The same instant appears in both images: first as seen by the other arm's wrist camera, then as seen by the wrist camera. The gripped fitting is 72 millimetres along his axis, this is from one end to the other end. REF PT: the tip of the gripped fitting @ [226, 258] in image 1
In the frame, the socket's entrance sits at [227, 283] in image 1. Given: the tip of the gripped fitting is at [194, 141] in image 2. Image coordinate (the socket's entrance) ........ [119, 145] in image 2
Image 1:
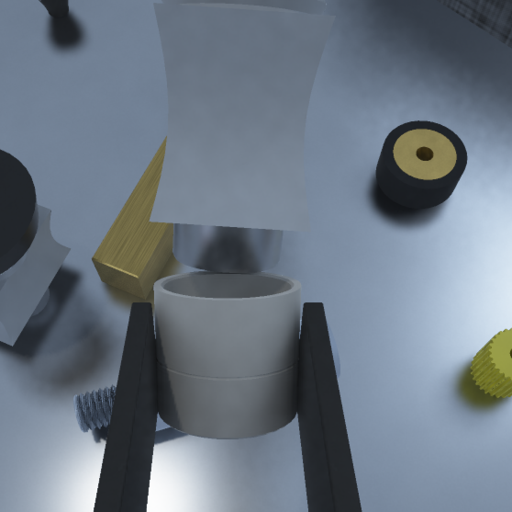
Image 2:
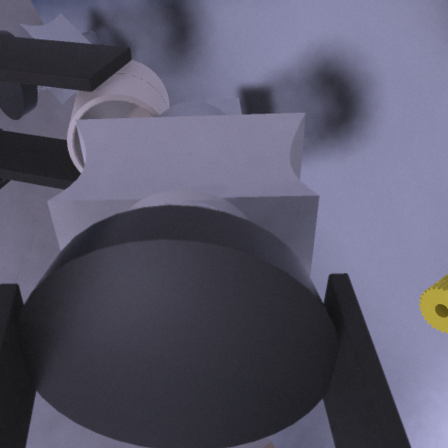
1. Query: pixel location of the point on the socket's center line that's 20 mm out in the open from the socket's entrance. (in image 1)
[227, 165]
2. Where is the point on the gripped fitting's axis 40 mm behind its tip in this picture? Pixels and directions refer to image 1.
[240, 43]
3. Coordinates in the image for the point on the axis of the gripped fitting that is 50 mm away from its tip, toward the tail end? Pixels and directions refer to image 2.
[183, 276]
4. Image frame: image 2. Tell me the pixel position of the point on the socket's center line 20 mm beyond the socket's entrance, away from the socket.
[115, 186]
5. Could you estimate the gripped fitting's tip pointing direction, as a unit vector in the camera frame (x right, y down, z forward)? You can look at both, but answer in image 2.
[0.05, -0.73, 0.68]
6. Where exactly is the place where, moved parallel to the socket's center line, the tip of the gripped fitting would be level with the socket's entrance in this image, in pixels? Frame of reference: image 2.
[194, 139]
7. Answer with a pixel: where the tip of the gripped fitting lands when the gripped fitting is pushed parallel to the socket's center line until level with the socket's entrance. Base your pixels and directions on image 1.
[226, 264]
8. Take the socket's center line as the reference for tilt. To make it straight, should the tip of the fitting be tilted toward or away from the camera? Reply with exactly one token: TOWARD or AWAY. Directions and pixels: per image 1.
TOWARD
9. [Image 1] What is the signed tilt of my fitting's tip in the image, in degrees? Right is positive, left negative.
-4°
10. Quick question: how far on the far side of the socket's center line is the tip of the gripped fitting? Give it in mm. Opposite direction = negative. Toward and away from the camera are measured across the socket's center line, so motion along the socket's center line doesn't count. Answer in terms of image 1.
+18.8
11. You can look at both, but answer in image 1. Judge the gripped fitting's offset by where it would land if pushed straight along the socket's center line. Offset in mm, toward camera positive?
-18.8 mm
